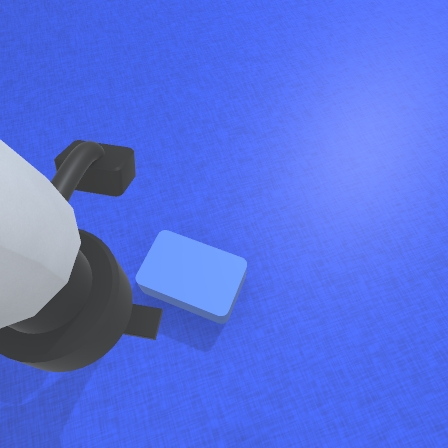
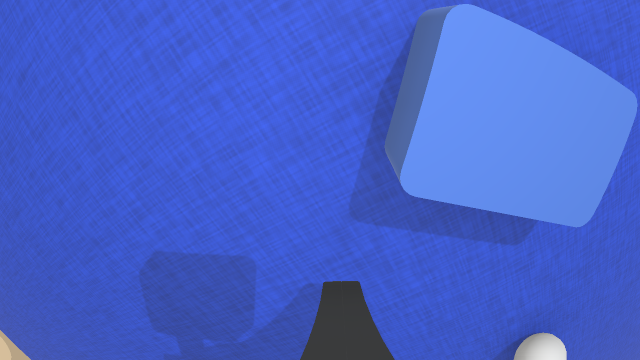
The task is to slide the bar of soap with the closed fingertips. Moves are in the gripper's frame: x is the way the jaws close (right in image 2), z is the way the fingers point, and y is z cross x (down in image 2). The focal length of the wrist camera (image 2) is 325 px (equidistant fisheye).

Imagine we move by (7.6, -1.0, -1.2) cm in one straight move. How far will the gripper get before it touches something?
All the way
